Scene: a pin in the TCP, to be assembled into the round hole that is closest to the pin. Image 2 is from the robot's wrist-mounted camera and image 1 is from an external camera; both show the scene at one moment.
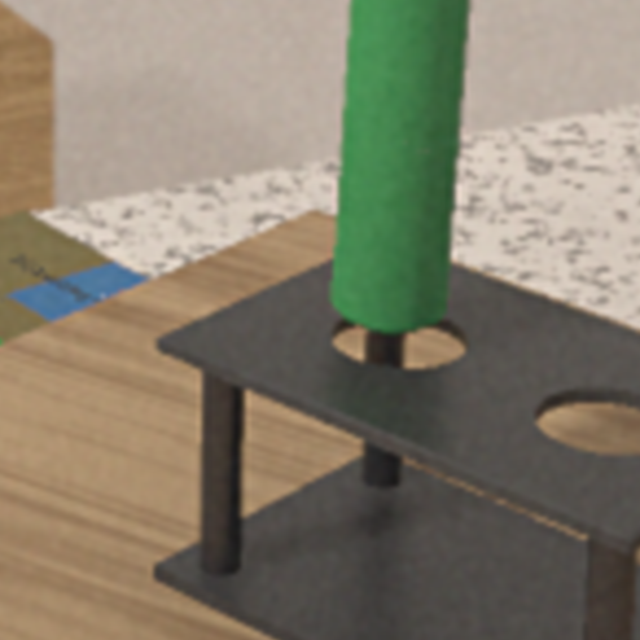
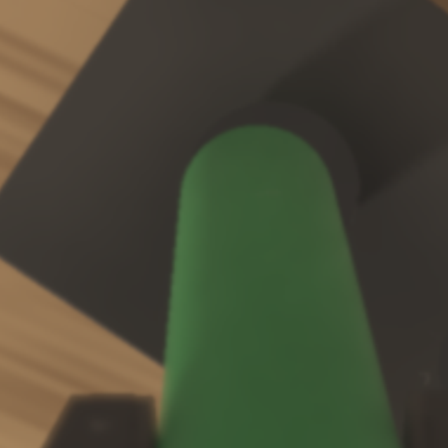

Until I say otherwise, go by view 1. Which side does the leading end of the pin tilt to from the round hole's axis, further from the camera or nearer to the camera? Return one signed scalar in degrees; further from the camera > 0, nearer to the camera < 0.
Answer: 4.1
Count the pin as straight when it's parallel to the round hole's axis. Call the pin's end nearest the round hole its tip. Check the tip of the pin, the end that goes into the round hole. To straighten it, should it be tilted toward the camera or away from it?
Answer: Toward the camera
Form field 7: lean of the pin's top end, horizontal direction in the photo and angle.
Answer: Right, 1.9°
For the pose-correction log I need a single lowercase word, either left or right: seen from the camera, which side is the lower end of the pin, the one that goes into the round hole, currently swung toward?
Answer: left
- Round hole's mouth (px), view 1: (399, 337)
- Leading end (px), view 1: (388, 309)
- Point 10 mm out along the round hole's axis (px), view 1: (402, 255)
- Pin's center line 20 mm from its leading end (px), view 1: (399, 149)
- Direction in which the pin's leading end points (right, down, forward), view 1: [-0.01, 0.95, 0.32]
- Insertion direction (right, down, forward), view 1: [0.01, 0.97, 0.25]
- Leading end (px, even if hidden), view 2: (257, 197)
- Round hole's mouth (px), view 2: (272, 189)
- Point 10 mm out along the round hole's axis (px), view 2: (271, 211)
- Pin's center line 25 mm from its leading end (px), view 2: (264, 288)
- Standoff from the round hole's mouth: 3.4 mm
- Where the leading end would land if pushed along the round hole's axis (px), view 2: (257, 190)
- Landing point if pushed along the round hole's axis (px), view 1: (387, 337)
